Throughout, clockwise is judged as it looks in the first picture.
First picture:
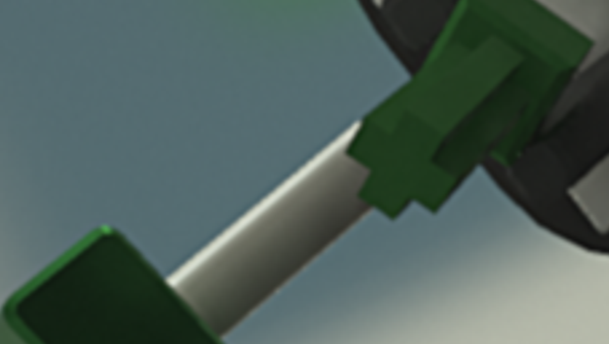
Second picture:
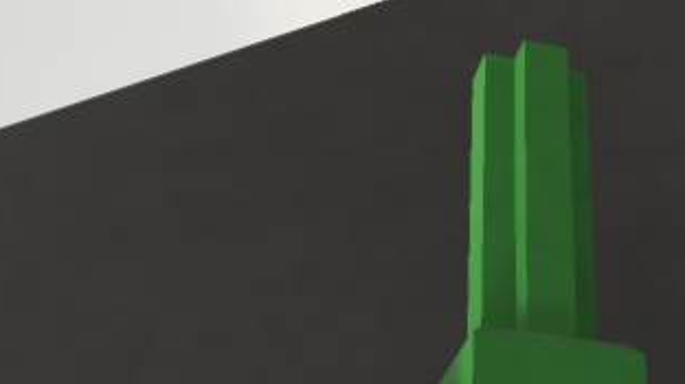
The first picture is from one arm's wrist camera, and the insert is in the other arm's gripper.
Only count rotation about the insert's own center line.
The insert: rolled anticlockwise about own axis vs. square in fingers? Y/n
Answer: Yes
